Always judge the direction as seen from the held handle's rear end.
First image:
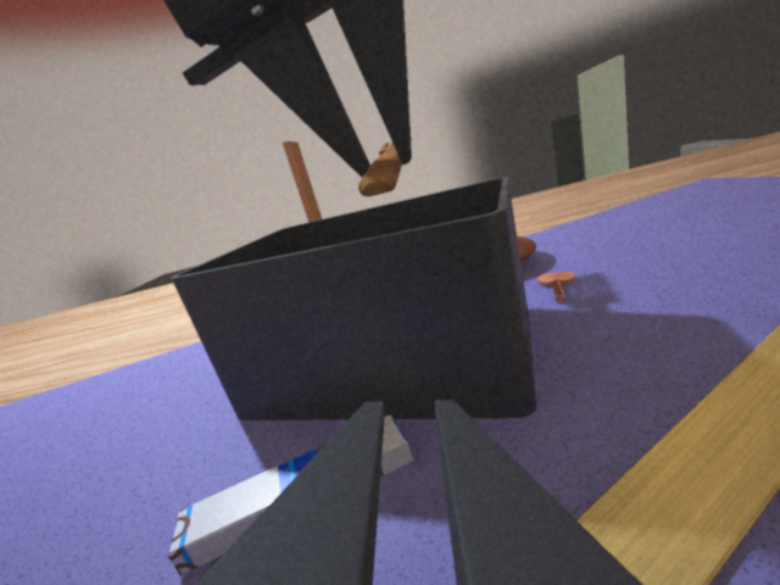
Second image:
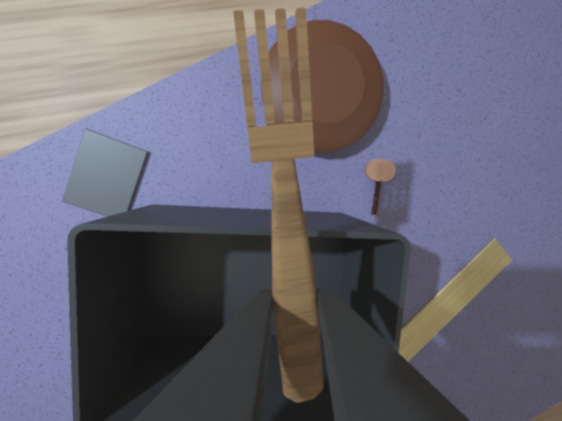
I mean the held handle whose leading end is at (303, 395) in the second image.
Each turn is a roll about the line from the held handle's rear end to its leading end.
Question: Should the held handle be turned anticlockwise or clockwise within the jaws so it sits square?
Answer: Clockwise
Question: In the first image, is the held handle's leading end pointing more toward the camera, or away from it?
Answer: Toward
